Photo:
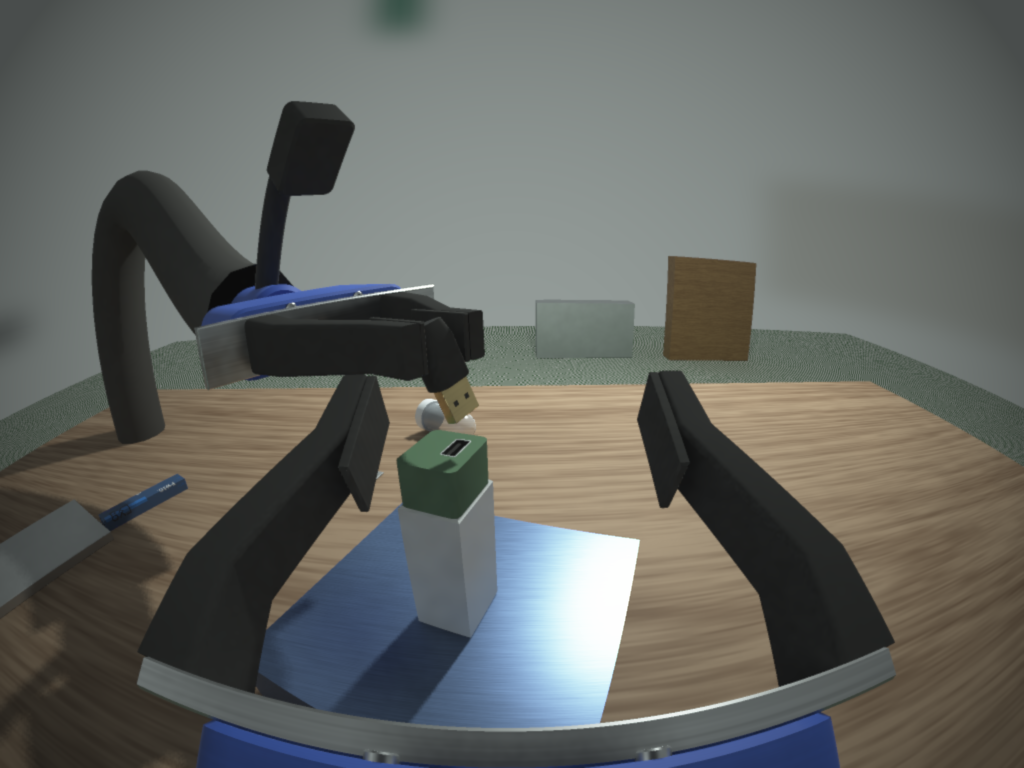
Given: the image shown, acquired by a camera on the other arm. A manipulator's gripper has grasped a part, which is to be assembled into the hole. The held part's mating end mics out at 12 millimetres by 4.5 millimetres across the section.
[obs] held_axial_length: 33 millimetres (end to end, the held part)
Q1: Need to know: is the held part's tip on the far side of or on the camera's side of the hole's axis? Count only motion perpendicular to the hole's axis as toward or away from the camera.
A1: camera's side
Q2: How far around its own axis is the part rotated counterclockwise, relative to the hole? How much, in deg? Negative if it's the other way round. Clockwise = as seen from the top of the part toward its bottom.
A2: -19
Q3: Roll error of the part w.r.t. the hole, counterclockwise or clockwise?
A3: clockwise
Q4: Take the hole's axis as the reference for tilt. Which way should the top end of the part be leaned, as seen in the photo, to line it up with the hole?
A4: Right
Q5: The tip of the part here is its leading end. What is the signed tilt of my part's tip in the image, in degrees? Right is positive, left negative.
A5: 21°
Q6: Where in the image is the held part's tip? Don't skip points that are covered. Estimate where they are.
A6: (464, 414)
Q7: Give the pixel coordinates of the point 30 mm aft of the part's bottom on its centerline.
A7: (426, 332)
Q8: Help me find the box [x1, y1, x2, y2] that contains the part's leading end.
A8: [447, 405, 479, 424]
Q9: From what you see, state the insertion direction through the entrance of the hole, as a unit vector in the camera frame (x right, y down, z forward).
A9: [0.01, 0.95, 0.31]
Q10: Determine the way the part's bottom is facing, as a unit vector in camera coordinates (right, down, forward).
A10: [0.37, 0.88, 0.29]
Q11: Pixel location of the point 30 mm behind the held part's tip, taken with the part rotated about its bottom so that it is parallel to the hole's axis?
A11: (459, 325)
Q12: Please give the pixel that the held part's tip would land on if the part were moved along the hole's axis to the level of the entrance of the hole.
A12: (465, 448)
